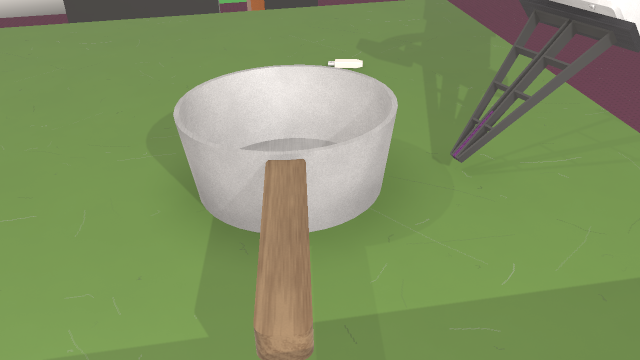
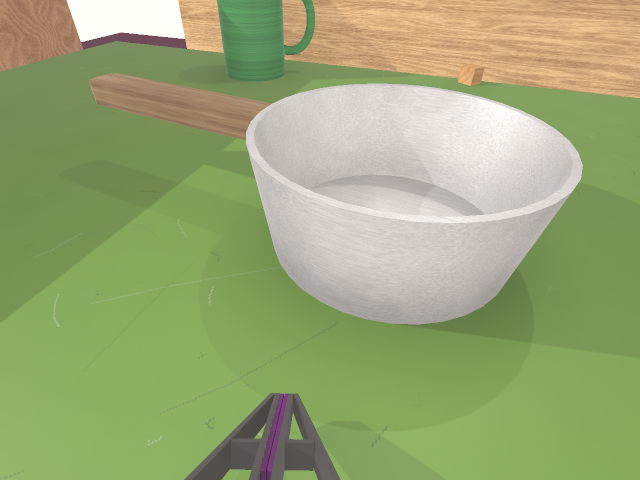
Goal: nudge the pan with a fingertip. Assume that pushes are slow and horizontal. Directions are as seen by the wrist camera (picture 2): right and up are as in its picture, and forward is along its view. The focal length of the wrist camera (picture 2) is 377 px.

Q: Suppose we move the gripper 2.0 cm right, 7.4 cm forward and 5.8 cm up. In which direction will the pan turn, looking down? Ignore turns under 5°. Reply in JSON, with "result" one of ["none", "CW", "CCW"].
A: {"result": "CW"}

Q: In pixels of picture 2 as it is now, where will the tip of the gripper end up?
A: (337, 227)

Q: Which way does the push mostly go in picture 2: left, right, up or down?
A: up

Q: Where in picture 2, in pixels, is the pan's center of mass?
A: (377, 195)
